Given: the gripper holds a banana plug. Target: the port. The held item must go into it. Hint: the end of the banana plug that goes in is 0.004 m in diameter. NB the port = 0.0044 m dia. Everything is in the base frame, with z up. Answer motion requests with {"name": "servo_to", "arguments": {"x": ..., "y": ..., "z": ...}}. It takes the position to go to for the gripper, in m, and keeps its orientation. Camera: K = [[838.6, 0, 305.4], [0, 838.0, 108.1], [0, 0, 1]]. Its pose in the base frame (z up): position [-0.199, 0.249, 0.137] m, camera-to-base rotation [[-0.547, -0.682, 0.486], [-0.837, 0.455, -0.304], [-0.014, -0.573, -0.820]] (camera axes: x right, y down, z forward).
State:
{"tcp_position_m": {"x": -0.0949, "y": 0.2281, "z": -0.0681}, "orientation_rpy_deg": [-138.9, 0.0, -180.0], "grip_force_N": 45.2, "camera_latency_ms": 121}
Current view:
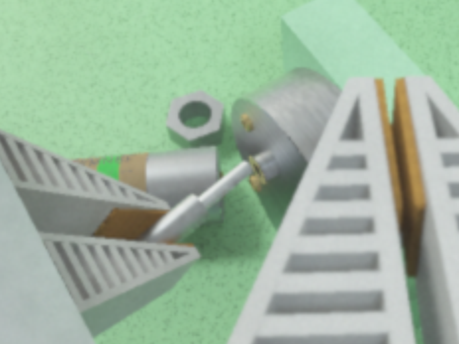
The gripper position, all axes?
{"x": -0.0949, "y": 0.2281, "z": -0.0681}
